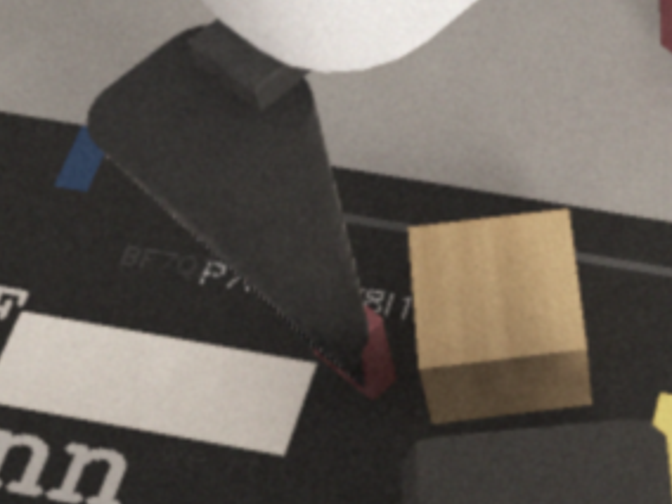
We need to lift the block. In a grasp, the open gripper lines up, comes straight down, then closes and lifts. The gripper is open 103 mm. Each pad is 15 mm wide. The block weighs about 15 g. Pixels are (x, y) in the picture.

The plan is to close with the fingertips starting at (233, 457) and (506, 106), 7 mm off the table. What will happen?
It slips out as the fingers close.
